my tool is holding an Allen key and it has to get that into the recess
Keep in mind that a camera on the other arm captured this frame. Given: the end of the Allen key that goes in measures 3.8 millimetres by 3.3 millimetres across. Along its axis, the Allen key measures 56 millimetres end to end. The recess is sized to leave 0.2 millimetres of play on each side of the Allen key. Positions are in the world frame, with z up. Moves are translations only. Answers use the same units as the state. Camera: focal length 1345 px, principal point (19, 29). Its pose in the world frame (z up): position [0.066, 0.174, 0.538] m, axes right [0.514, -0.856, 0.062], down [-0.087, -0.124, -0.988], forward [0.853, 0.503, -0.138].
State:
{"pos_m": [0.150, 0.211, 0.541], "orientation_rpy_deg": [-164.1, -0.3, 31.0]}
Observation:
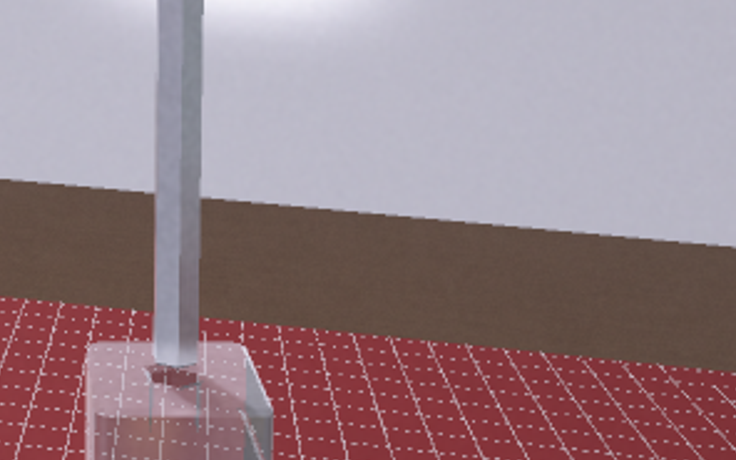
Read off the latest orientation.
[-164.1, -0.3, 31.0]

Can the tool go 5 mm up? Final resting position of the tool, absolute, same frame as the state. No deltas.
[0.150, 0.211, 0.546]
